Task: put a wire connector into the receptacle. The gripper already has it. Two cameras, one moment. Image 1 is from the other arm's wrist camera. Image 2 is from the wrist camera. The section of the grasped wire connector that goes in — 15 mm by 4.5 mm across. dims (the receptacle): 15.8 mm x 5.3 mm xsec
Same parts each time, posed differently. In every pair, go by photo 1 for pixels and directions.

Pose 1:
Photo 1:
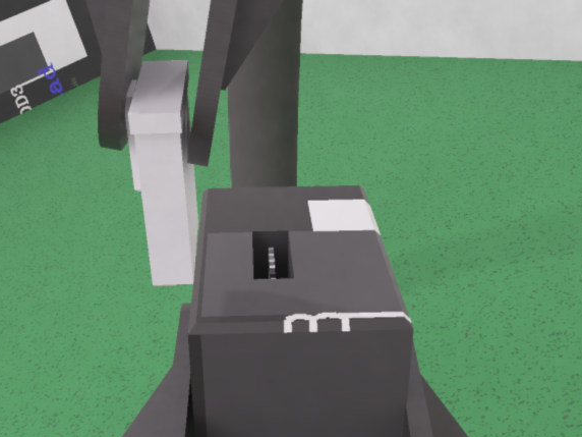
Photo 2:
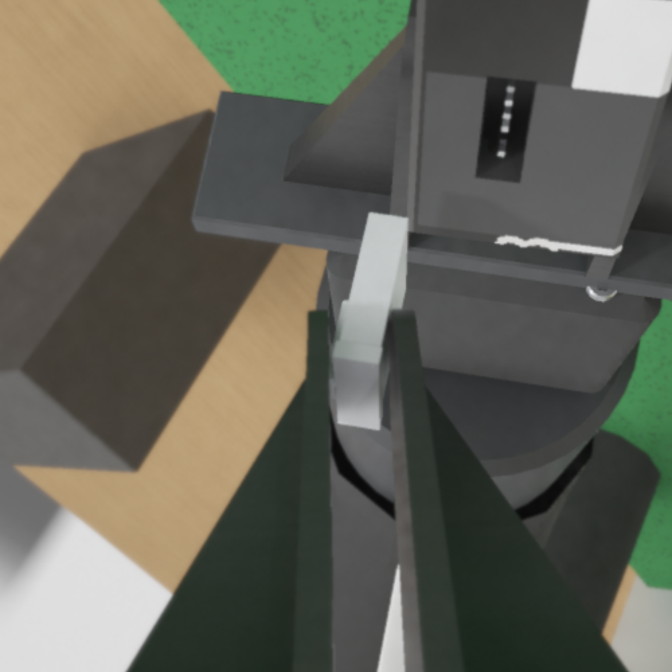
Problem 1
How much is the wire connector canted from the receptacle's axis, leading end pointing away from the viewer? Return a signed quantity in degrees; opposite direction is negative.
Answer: 4.8
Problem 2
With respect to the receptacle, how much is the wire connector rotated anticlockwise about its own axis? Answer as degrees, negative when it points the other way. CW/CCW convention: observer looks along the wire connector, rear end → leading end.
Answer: 0.0
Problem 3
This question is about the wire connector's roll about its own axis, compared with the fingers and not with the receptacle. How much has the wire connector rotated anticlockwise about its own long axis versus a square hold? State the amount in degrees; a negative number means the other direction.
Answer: 2.0

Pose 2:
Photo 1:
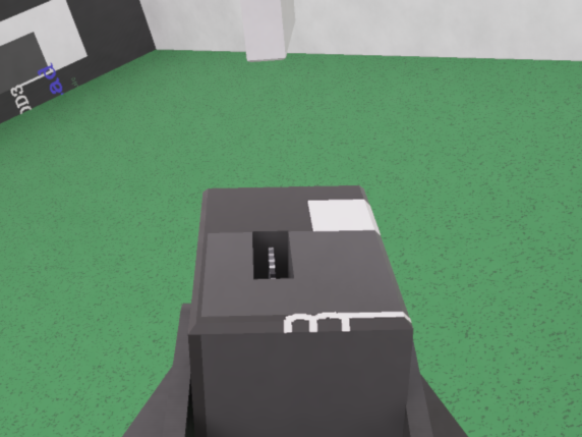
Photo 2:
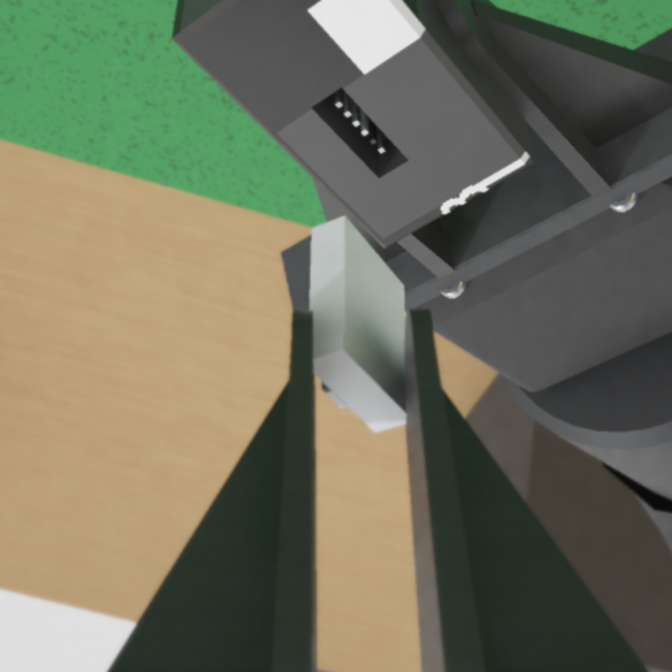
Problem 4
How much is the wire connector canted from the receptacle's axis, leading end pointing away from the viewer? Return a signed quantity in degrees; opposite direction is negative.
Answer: 5.0
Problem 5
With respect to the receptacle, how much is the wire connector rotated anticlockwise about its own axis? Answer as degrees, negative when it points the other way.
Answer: -7.8
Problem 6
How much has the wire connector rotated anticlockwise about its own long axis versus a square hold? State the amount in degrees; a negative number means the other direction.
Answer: 29.6

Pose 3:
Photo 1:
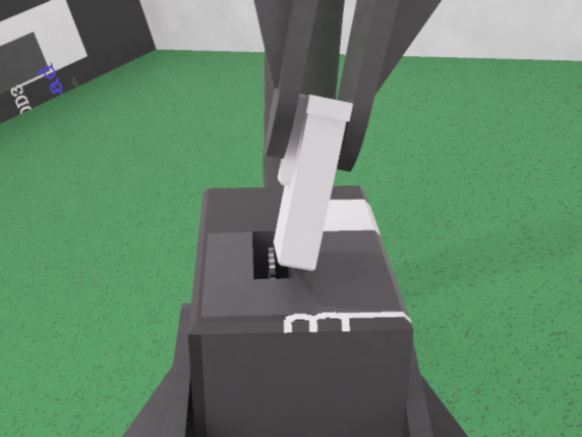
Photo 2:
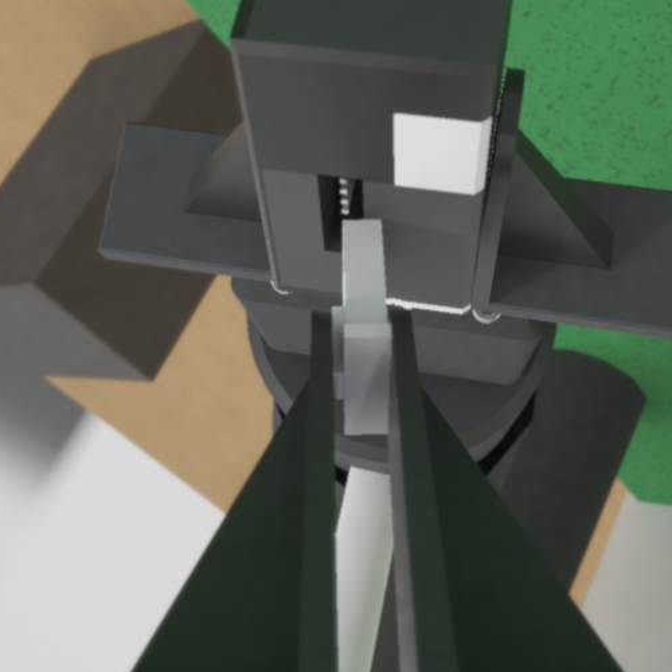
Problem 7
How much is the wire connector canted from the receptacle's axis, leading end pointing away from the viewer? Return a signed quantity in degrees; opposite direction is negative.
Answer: -14.8
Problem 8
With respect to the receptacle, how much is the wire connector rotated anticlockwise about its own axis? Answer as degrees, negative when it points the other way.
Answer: -1.0
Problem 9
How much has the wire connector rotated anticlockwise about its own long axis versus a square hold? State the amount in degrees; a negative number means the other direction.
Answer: 0.0

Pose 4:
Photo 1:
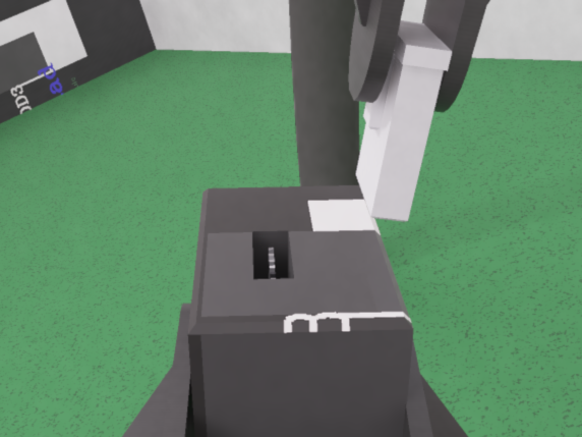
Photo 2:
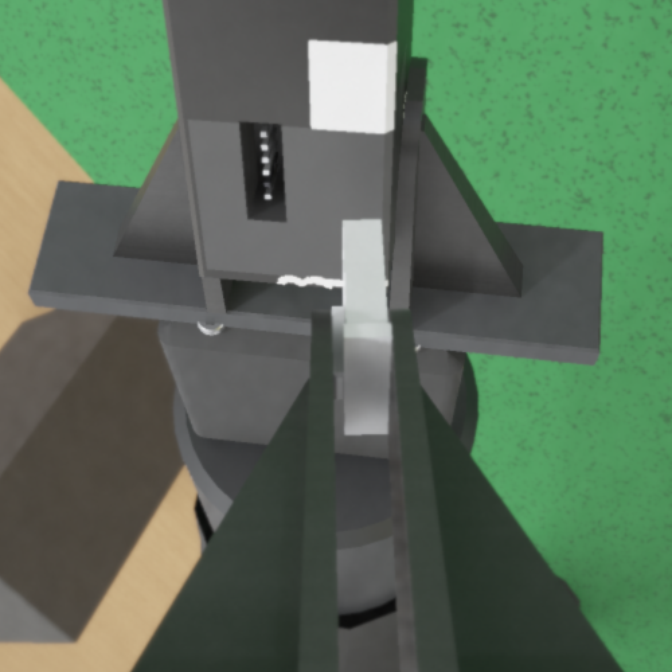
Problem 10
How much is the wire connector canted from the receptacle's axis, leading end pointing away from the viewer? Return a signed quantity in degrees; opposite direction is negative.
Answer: -1.1
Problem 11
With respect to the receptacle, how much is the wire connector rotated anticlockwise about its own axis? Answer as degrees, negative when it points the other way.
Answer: 0.0
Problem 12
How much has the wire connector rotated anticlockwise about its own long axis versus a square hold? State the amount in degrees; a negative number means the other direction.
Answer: 0.0
